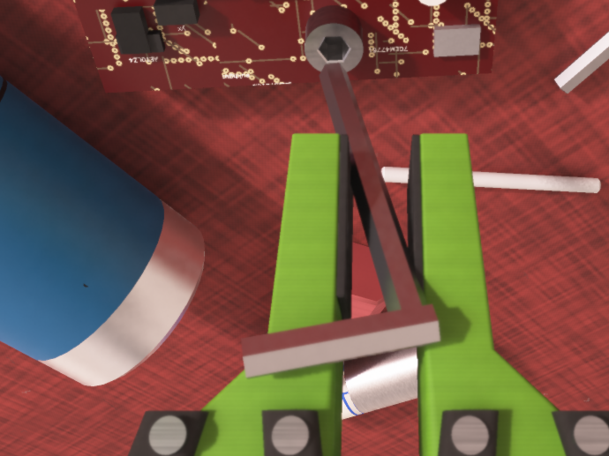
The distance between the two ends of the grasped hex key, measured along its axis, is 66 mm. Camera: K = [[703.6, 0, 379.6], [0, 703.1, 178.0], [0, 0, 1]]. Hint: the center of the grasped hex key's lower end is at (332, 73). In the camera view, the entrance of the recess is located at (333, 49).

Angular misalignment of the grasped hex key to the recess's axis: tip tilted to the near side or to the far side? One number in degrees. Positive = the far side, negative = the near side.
1

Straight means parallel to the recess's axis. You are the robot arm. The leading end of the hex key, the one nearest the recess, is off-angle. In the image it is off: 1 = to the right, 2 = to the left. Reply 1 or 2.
2

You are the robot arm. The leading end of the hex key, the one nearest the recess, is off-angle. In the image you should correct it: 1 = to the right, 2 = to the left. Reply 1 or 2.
1

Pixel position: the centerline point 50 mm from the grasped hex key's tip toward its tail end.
(391, 256)

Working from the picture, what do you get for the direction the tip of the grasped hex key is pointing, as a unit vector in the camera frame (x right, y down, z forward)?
[-0.22, -0.64, 0.74]

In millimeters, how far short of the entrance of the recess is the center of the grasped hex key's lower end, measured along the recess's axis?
8.7 mm

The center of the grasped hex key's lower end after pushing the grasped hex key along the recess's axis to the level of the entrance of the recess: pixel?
(332, 49)

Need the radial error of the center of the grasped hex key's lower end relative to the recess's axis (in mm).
0.2 mm
